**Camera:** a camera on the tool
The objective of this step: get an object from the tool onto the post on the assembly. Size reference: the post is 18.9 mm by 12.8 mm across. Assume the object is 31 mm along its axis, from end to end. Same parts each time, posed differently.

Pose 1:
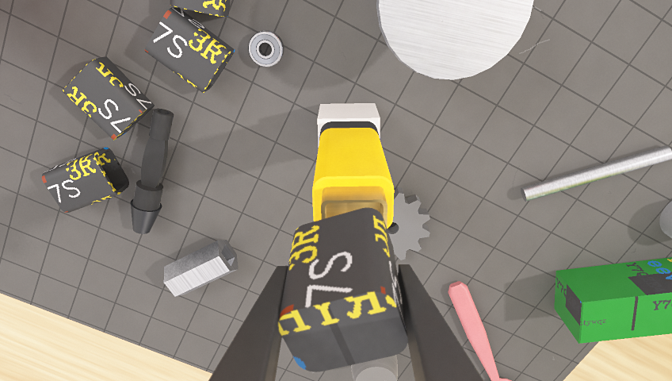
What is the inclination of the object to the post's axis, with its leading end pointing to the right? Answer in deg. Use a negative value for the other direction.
+1

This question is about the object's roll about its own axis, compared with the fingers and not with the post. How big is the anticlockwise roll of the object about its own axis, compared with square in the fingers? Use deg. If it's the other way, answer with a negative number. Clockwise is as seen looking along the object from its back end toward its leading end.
+18

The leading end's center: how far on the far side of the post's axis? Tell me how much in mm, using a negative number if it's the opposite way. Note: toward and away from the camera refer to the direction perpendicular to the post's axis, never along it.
-0.6

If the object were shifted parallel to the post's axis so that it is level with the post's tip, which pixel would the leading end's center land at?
(343, 219)

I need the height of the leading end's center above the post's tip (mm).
14.3

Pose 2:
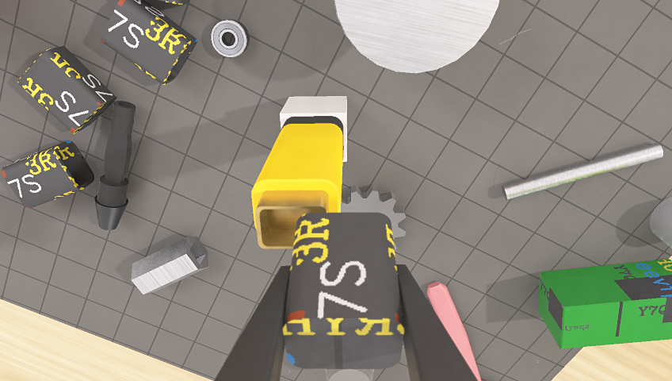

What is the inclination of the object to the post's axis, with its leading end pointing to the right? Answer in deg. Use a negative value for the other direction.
-3

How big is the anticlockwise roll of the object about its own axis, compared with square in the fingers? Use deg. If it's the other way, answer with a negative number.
0

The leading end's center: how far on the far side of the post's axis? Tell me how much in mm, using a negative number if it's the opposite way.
-1.9

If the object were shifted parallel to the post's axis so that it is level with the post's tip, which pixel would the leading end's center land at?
(344, 228)

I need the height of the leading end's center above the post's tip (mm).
4.8

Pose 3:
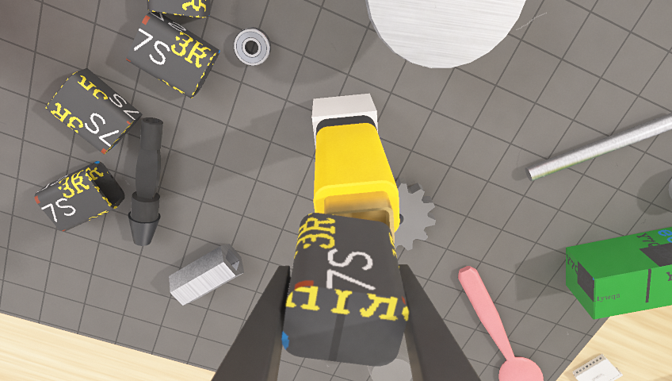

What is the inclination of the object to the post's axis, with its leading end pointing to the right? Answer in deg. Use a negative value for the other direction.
+2

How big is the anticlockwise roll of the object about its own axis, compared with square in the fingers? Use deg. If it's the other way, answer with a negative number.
-10

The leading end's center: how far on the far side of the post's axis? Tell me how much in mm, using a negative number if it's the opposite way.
-0.6

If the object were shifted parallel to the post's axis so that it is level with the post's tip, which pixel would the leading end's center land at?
(341, 230)

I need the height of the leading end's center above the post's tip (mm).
8.2

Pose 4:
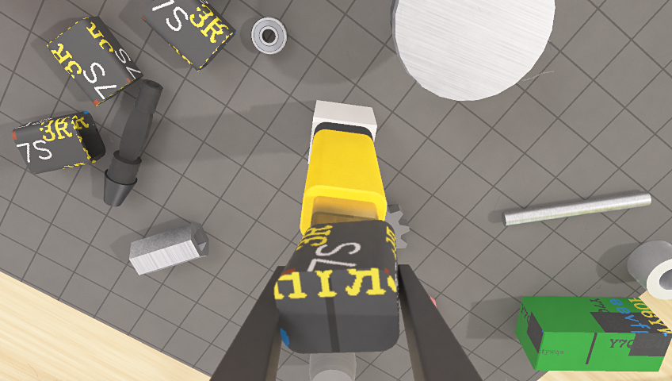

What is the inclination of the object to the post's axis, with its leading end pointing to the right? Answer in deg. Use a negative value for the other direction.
+6

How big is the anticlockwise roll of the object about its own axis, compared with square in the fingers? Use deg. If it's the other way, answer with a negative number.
+5

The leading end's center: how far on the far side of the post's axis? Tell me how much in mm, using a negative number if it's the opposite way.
+0.4

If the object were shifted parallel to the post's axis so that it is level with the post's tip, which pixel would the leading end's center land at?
(350, 236)

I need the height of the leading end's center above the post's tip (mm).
9.2

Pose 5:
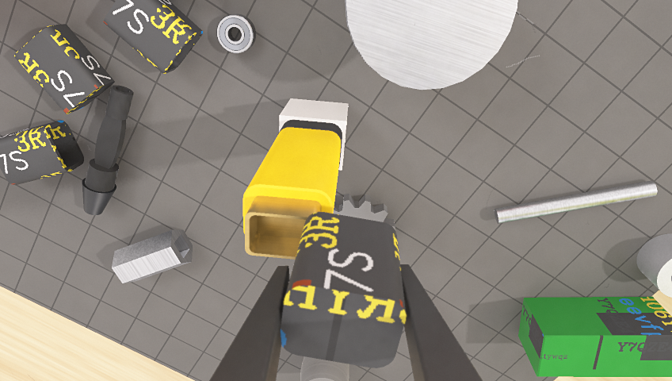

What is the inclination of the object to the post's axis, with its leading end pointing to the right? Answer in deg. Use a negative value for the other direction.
+1

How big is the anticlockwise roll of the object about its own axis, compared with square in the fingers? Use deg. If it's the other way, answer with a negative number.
-10

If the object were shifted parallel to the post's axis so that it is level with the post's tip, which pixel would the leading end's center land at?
(347, 245)

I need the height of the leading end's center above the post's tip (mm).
0.4

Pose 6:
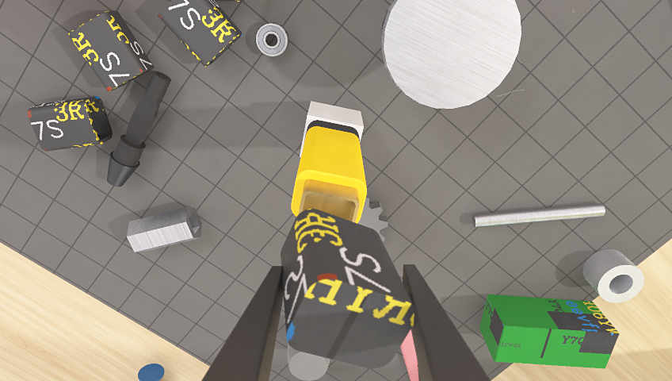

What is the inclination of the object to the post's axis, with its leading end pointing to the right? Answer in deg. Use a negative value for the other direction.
-9

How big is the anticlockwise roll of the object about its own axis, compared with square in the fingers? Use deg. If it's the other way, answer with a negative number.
-26

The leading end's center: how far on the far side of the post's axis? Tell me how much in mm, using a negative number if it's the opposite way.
-5.2

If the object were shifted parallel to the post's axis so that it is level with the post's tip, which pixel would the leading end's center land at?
(332, 198)

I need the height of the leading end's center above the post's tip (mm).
31.2

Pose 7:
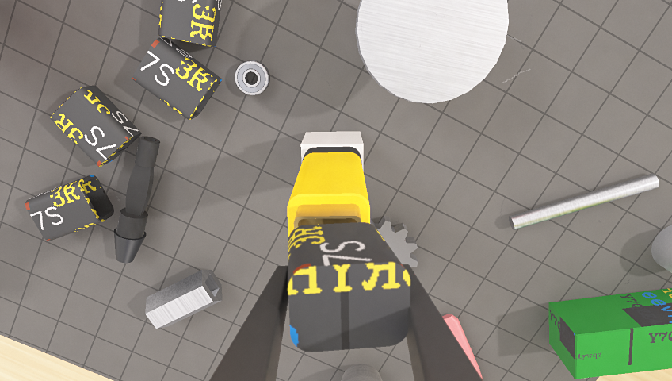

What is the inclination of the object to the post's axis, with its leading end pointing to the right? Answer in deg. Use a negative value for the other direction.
-6

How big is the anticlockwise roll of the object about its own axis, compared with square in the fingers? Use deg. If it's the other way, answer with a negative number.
0

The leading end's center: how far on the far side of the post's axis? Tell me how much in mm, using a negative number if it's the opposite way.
+0.8

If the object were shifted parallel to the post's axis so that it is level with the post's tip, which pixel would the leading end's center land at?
(334, 240)

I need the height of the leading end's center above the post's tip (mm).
10.1

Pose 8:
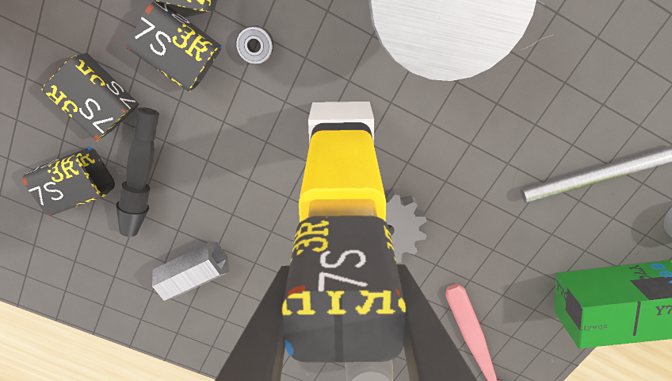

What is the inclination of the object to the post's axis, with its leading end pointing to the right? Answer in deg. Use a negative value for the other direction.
0

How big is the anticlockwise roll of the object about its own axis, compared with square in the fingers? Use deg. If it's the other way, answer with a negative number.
0

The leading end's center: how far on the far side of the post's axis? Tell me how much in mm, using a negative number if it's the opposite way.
0.0

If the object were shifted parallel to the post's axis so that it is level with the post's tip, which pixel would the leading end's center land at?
(342, 236)

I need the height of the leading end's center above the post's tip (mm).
4.9
